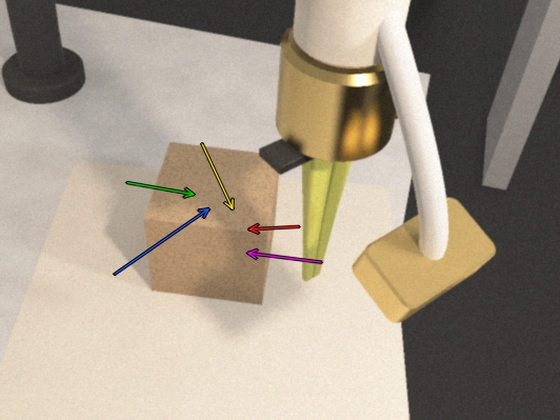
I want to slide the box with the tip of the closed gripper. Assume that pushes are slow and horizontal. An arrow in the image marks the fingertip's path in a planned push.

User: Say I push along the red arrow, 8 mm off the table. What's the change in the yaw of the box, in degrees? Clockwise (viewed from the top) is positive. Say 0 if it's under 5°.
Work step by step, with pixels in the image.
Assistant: The push goes from (298, 226) to (249, 229).
In the image, it goes mostly left.
The center of mass is at (215, 223). Projected to the push's height, it's at (216, 251).
The push's line passes above the center of mass.
Pushing left, above the center of mass, turns it counterclockwise.
Answer: -13
